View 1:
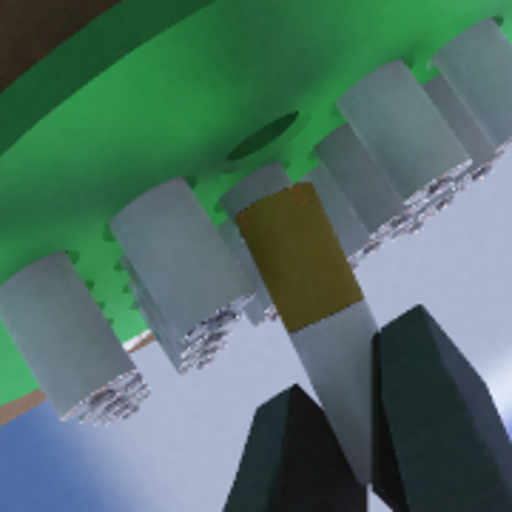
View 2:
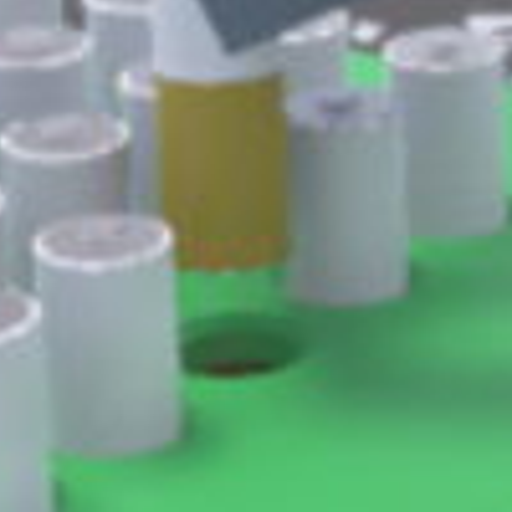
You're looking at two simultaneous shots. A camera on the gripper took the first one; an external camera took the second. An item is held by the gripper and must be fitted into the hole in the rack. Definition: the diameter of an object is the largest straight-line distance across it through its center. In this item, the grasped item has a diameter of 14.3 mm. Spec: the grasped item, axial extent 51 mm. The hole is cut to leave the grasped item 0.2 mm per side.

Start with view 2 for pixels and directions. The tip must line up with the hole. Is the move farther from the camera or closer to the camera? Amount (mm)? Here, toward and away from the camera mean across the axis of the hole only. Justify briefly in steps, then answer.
View 2: tip at (227, 259), hole at (234, 344)
View 1: tip at (272, 199), hole at (266, 142)
Let g be the gap along the axis, d the offset away from view 2's camera, and s the offset to the right in view 2
s ≈ -0.4 mm
In view 2 it looks 9.5 mm out along the axis: 0.91 g + 0.41 d = 9.5
In view 1 it looks -4.4 mm across the axis (right is positive): -0.95 d - 0.31 s = -4.4
Solving: g = 8.3 mm, d = 4.8 mm
Final answer: 4.8 mm closer

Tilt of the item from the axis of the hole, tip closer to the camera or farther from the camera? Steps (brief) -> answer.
Tip at (227, 259)
20 mm back along its center line: (219, 83)
If it were straight, that would be at (218, 91)
The difference has a component of 9.8 px farther from the camera
At about 3.13 px/mm, that's 9.8 / 3.13 = 3.1 mm
Its tail end leans asin(3.1 / 20) = 9° that way, so its tip points closer to the camera
Final answer: closer
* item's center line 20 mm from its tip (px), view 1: (322, 307)
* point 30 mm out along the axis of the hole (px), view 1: (365, 292)
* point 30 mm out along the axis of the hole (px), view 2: (222, 91)
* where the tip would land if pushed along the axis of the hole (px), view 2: (230, 327)
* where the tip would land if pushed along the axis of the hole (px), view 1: (246, 159)

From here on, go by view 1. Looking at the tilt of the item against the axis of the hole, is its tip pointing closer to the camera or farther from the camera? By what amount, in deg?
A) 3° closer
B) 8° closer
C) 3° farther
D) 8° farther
A

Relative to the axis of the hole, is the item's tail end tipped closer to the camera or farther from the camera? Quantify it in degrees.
3° farther
